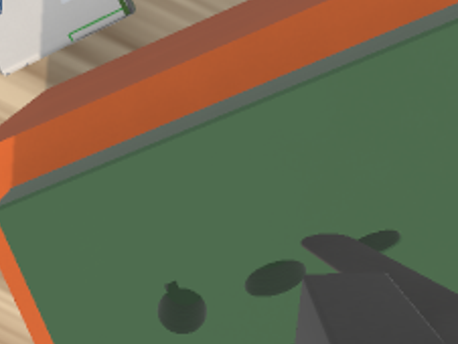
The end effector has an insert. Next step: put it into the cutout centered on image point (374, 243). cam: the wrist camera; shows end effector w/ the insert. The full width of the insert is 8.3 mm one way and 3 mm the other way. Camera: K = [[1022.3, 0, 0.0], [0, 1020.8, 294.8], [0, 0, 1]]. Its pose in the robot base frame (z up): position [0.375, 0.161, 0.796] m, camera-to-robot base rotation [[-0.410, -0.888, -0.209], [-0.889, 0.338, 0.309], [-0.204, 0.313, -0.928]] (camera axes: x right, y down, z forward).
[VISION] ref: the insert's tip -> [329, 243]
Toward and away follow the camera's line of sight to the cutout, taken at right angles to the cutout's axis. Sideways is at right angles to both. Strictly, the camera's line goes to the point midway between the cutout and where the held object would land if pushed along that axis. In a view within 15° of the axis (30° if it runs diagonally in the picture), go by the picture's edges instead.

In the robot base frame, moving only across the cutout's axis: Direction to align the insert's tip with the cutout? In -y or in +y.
-y
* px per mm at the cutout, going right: 6.2
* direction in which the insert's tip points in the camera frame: [0.10, -0.18, 0.98]
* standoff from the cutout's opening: 25.7 mm
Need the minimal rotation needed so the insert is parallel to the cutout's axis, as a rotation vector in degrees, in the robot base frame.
[-9, -5, 0]
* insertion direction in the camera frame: [0.20, -0.31, 0.93]
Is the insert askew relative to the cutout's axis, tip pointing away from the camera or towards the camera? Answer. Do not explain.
away
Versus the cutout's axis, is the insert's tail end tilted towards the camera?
yes
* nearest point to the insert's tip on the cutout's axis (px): [397, 290]
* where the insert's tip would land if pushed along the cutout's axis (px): [315, 203]
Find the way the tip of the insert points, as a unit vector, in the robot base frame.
[-0.09, 0.15, -0.98]
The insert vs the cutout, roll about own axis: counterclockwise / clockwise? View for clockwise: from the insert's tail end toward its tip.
clockwise
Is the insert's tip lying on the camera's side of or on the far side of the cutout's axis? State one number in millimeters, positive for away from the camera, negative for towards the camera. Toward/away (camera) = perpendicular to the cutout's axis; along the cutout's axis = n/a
-10.6
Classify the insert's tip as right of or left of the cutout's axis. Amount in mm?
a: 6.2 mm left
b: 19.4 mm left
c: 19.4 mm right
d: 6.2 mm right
a
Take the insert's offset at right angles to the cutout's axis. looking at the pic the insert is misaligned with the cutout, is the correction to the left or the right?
to the right
